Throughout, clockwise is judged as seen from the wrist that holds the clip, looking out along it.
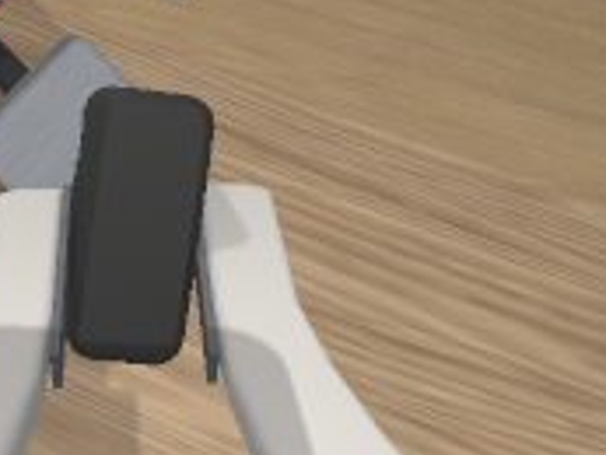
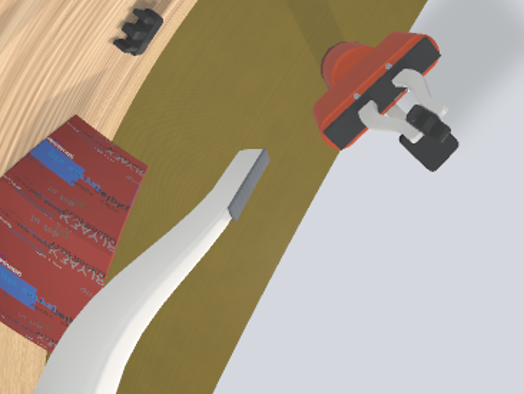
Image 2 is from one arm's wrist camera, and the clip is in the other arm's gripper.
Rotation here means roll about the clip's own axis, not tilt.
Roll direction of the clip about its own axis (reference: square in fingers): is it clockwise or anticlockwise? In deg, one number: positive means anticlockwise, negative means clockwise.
-9.2
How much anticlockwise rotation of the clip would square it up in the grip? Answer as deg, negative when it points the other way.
9.2
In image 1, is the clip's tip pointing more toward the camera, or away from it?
away
